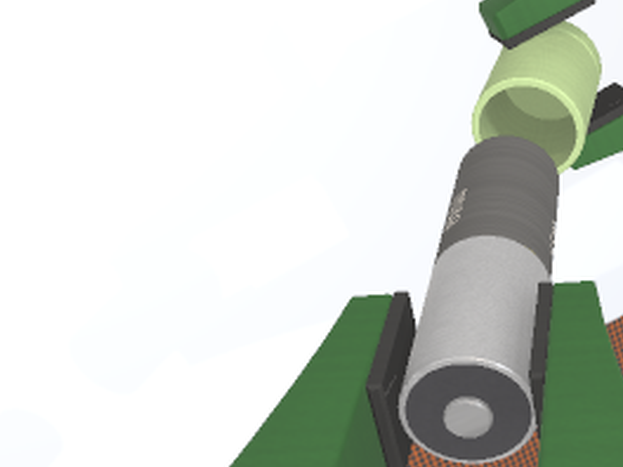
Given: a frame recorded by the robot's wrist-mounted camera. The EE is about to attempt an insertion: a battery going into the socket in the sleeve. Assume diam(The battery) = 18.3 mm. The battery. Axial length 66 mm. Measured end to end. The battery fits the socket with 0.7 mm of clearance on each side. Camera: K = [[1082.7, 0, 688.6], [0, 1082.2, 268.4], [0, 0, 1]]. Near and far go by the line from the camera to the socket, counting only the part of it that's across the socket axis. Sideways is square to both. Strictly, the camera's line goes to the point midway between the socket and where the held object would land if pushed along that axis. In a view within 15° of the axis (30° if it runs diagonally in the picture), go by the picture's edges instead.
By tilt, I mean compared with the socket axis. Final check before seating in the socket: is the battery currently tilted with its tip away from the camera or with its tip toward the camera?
It is tilted with its tip 2.5° away from the camera.
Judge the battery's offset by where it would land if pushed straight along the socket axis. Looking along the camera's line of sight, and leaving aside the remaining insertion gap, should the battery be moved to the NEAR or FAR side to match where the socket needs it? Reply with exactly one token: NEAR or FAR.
FAR
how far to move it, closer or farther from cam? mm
farther, 2.0 mm
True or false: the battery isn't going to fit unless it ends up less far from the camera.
False
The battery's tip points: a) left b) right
a
